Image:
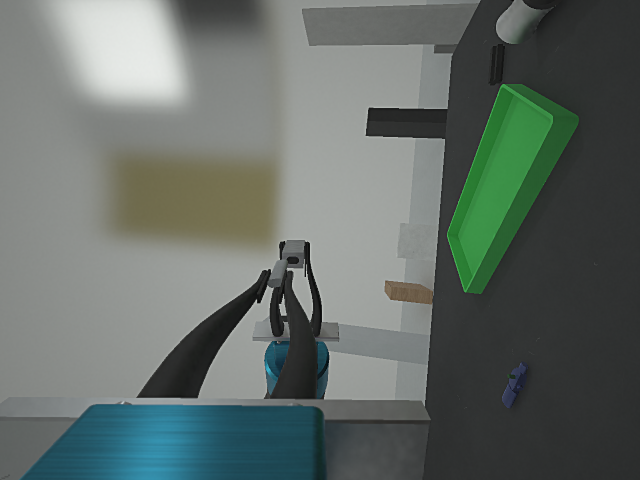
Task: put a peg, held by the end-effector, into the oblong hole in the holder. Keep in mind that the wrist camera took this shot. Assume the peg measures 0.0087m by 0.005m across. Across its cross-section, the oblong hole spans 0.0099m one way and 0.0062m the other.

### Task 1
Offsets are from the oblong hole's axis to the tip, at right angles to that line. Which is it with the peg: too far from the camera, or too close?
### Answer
Too close to the camera, 5 mm.
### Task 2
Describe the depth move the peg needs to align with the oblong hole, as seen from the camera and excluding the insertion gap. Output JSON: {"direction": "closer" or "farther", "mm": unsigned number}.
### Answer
{"direction": "farther", "mm": 5}
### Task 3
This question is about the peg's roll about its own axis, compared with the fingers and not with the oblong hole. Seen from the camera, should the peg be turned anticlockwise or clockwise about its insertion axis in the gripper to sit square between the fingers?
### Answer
Clockwise
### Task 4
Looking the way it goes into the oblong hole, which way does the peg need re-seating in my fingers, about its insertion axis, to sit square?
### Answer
Clockwise
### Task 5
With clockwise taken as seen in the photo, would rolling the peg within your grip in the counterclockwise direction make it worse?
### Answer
Yes
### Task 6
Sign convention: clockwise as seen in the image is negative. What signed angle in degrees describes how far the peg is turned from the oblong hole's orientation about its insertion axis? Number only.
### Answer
10
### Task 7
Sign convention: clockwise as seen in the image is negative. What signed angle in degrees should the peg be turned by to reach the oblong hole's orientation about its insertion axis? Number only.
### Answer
-10
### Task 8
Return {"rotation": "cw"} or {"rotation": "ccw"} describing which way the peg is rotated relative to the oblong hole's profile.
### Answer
{"rotation": "ccw"}
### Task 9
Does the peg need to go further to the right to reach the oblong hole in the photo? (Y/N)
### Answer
Y
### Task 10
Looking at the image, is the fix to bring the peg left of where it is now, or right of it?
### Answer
The fix is to bring it right.
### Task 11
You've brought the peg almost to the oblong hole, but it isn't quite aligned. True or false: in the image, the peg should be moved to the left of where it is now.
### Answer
False
